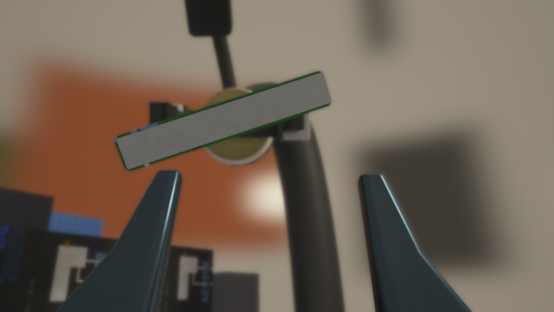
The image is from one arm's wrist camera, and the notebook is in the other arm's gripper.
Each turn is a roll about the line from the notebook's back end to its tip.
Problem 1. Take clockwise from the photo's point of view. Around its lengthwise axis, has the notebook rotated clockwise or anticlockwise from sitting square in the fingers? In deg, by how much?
19 degrees anticlockwise
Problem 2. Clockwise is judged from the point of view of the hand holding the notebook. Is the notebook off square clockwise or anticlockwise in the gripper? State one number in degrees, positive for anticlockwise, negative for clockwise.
-19
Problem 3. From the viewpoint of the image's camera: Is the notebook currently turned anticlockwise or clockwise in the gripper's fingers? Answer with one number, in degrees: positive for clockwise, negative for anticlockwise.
-19
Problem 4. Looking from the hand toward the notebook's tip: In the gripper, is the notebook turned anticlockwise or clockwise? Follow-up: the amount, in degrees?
19 degrees clockwise
